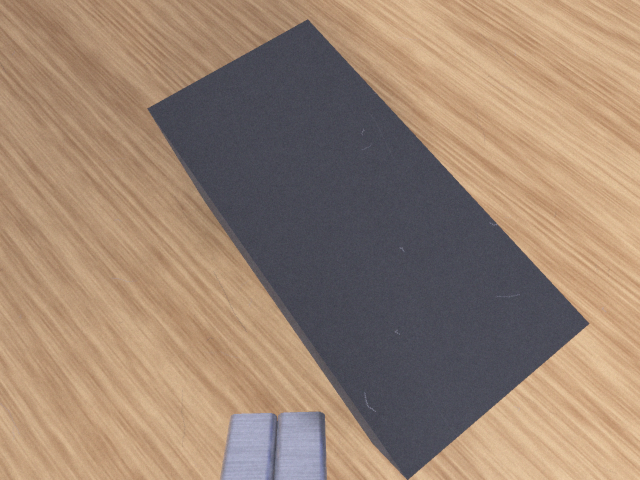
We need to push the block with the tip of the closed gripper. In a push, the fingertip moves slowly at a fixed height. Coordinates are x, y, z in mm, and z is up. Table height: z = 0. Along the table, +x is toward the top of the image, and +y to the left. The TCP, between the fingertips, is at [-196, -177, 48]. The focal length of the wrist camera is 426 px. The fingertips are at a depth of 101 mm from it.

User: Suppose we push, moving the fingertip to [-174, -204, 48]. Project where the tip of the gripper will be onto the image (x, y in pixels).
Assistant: [390, 334]

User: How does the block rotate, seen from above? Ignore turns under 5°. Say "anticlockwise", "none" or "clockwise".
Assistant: anticlockwise
